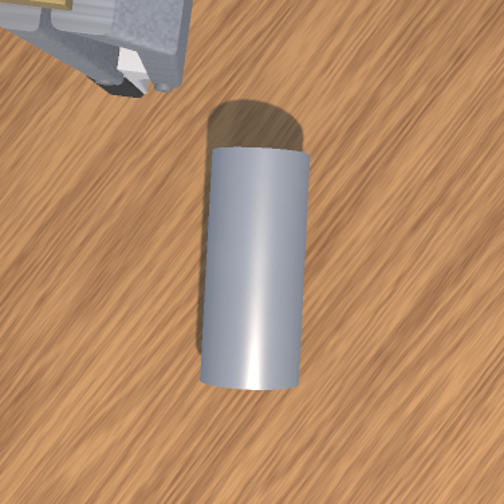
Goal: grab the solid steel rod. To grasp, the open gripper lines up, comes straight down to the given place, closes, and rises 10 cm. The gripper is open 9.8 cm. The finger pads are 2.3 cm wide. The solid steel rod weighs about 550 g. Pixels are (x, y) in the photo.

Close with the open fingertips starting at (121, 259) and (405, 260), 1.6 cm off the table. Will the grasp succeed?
Yes.
